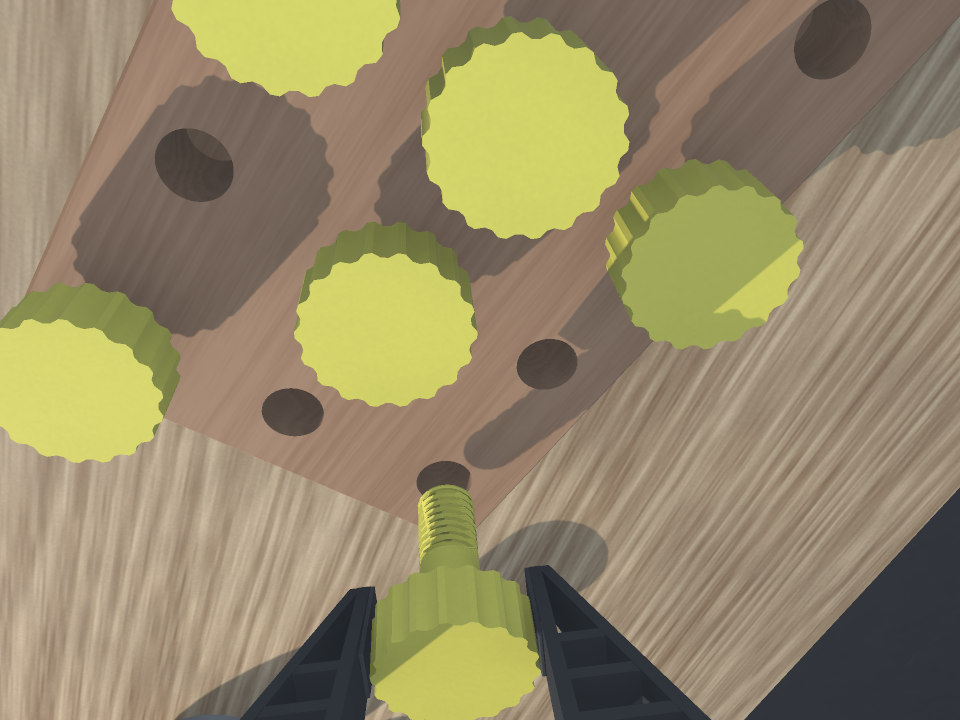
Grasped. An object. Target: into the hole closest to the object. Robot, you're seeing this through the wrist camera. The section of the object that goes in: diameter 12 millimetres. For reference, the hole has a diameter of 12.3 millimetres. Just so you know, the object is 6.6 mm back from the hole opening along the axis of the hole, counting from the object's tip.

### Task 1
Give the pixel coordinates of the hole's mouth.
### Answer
(444, 481)
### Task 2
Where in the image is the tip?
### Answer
(445, 503)
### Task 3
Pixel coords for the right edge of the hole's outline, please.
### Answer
(472, 479)
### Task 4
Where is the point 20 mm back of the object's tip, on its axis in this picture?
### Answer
(450, 578)
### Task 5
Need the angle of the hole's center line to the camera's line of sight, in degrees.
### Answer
43
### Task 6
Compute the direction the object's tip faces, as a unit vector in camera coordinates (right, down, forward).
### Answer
[-0.08, -0.56, 0.83]
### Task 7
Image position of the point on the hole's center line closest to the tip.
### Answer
(445, 503)
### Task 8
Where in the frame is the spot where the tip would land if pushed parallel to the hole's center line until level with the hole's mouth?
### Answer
(444, 482)
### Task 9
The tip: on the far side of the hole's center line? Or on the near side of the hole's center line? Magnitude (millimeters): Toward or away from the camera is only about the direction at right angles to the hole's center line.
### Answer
0.1 mm to the far side
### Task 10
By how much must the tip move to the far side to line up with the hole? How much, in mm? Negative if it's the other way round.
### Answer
-0.1
